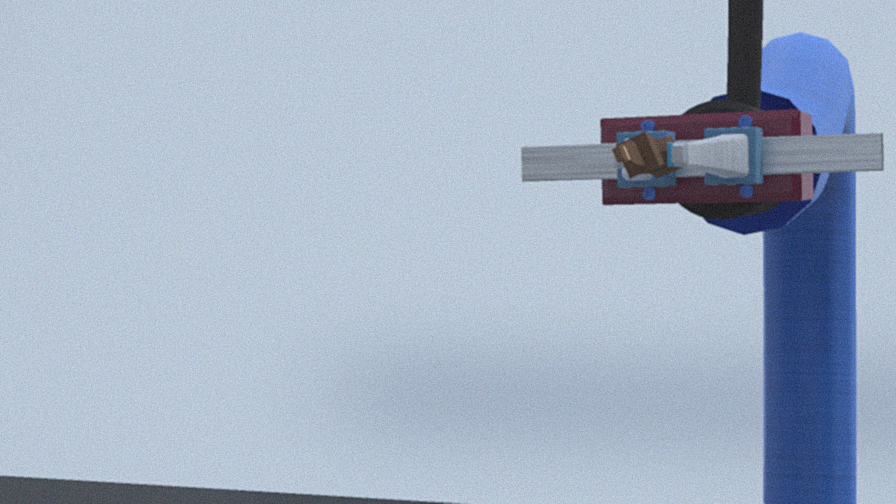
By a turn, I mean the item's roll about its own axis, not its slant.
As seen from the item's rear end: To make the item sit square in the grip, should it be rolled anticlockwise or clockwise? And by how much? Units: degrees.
anticlockwise, 22.0°

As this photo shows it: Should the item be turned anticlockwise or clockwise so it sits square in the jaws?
clockwise

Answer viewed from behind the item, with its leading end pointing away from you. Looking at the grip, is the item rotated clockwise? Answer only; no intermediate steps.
yes
